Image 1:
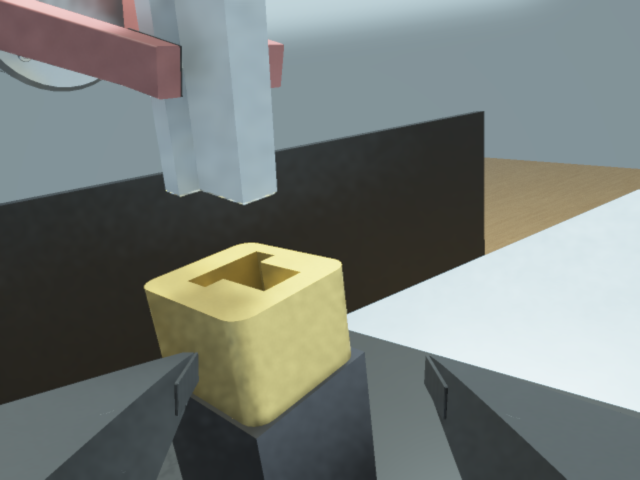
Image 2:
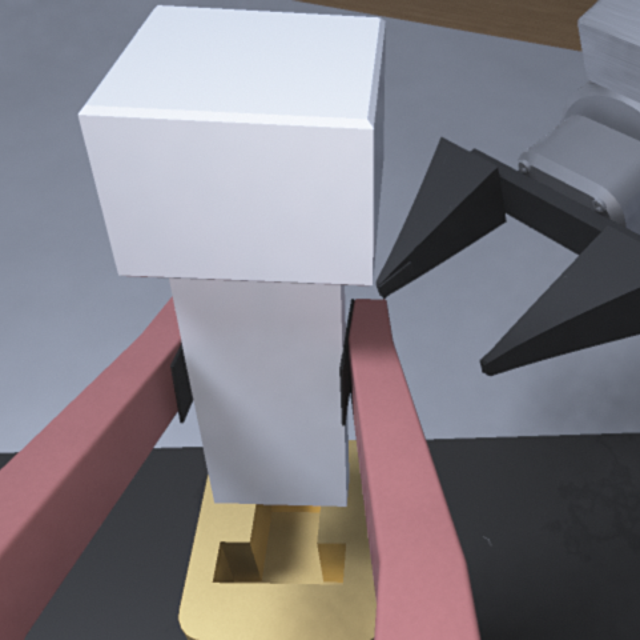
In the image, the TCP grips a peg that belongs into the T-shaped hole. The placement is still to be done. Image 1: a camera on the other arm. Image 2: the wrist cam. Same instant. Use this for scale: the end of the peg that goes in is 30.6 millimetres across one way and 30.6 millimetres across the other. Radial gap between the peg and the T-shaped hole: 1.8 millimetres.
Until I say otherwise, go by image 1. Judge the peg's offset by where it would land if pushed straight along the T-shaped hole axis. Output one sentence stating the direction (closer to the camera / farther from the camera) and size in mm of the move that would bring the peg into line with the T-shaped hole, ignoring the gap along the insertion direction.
Move it 3.9 mm farther from the camera.

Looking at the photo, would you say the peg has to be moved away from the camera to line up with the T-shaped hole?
Yes

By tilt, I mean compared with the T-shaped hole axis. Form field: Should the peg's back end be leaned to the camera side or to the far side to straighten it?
The back end should be leaned 7° to the far side.

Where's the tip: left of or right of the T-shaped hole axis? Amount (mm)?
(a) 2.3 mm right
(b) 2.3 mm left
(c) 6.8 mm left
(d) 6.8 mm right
b

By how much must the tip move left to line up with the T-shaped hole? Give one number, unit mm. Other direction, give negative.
-2.3

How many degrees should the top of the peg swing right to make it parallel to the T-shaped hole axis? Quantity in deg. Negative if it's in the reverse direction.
-4
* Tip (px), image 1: [230, 190]
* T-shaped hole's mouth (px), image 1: [251, 272]
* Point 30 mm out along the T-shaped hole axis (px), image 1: [238, 194]
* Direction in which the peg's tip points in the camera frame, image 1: [0.02, 0.91, 0.42]
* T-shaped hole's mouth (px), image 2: [285, 523]
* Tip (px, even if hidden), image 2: [289, 456]
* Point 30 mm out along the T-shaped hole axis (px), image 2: [273, 467]
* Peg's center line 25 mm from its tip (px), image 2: [282, 384]
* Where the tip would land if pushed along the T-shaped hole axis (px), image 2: [301, 518]
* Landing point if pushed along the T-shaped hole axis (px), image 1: [246, 277]

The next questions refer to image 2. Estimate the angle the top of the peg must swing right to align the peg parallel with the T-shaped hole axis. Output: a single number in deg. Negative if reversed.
-3

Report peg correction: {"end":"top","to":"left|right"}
{"end":"top","to":"left"}

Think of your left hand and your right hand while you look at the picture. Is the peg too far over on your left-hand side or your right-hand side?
It's too far over on the right-hand side.

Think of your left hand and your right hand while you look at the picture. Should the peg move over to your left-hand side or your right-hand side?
It should move over to the left-hand side.

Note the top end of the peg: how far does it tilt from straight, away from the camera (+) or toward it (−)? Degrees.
8°

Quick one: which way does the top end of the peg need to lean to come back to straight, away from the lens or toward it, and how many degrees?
Toward the lens, 8°
